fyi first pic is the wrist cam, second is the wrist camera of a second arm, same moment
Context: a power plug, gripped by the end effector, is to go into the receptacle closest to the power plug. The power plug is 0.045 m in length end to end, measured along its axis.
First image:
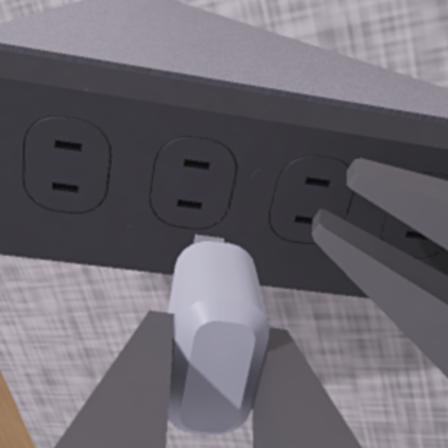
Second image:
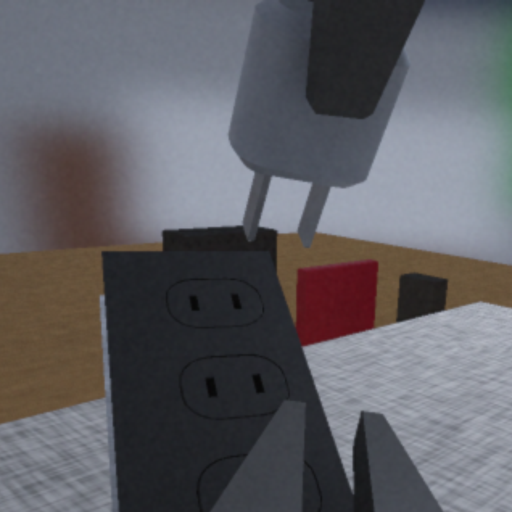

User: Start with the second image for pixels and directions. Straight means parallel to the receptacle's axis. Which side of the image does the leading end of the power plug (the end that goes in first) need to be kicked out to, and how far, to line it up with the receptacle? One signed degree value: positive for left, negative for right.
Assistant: -7°
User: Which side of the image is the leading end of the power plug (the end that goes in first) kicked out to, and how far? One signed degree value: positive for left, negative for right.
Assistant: 7°
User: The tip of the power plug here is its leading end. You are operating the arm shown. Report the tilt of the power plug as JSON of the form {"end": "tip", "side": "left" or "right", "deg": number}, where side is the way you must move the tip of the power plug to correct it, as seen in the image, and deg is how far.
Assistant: {"end": "tip", "side": "right", "deg": 7}
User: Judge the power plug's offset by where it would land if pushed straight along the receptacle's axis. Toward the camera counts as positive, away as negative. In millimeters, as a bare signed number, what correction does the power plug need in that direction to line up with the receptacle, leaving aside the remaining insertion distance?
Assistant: 1.0
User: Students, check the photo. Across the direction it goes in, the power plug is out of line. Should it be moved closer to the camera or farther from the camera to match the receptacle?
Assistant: Closer
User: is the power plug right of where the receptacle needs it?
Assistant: yes
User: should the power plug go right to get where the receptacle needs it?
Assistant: no
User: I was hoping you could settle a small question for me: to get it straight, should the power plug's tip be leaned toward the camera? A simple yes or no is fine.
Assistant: No
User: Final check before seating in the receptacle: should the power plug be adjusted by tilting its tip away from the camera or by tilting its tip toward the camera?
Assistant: It should be adjusted by tilting its tip 3° away from the camera.
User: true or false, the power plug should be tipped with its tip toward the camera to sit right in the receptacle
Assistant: false
